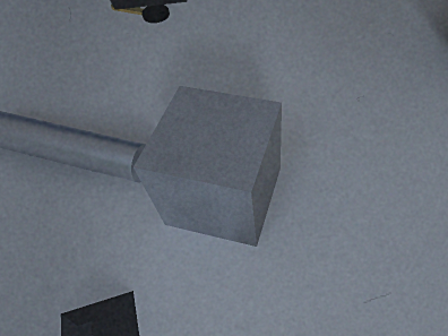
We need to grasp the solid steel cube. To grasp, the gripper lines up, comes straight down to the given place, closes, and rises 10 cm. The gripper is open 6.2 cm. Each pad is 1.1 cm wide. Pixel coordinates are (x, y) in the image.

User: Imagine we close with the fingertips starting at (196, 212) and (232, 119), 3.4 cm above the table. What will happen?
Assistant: It's held firmly, and lifts cleanly.
